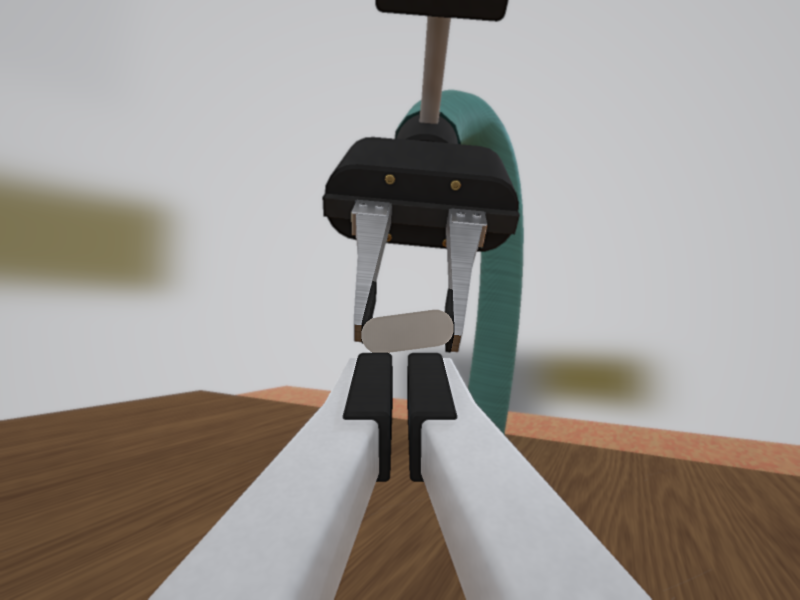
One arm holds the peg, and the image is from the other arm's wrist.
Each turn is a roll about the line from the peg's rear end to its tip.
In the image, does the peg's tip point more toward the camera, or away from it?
toward
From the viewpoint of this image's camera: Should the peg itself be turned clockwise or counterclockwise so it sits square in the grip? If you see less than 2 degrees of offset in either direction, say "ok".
clockwise
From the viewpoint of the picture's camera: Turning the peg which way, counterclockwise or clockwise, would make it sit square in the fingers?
clockwise
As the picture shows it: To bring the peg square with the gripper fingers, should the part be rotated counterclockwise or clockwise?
clockwise
